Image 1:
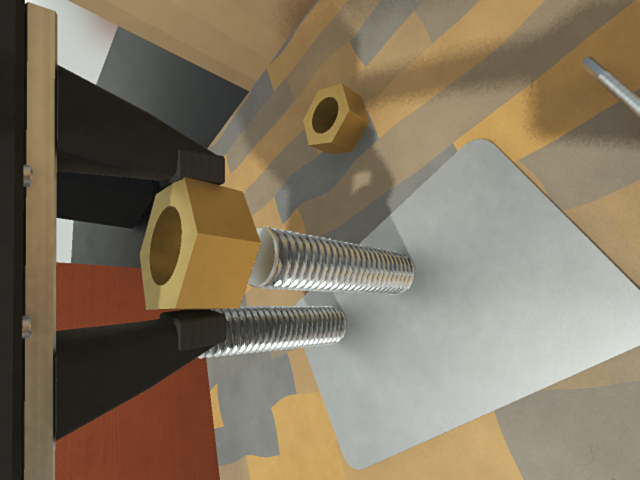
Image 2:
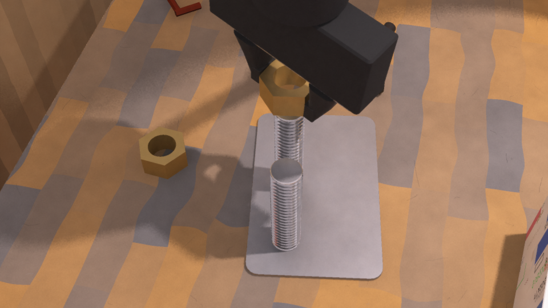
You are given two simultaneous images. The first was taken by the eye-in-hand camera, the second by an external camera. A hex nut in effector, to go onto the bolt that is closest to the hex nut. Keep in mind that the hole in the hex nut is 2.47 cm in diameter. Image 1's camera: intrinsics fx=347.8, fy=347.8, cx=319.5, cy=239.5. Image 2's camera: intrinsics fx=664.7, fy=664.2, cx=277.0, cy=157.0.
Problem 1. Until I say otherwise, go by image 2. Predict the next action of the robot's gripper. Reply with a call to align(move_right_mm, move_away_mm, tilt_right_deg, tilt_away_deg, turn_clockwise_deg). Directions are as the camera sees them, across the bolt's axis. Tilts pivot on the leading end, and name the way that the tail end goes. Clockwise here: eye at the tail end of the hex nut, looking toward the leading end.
align(0.0, -0.2, 0, 0, 0)
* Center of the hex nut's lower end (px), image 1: (224, 252)
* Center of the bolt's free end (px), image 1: (257, 256)
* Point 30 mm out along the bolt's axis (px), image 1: (177, 247)
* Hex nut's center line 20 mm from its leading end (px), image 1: (165, 245)
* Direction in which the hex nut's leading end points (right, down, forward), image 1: [0.71, 0.13, 0.69]
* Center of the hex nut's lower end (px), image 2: (289, 96)
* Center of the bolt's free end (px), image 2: (289, 109)
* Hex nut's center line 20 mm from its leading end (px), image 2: (290, 77)
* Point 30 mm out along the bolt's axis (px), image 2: (289, 81)
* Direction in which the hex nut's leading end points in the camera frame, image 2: [0.00, 0.61, 0.79]
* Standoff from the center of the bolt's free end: 13.7 mm
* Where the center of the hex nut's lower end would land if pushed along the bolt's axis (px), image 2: (289, 109)
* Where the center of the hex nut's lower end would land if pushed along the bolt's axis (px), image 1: (257, 256)
